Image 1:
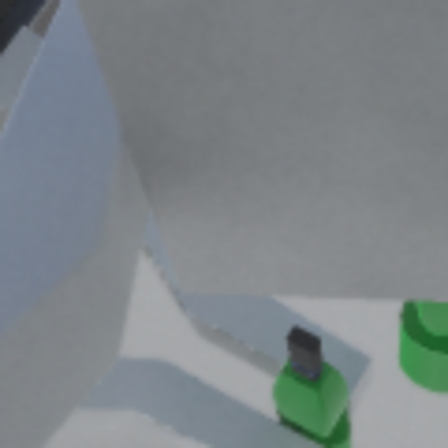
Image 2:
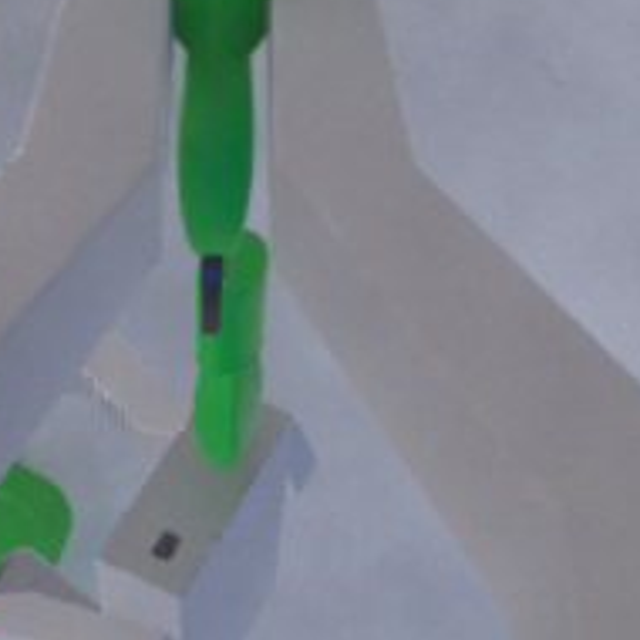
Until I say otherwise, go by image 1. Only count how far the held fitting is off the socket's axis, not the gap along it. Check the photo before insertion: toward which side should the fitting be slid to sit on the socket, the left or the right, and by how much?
The left, 1.6 mm

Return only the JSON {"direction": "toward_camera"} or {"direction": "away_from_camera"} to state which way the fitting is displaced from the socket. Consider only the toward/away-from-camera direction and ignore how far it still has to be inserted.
{"direction": "away_from_camera"}

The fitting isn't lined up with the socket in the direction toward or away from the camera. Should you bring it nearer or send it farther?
Nearer
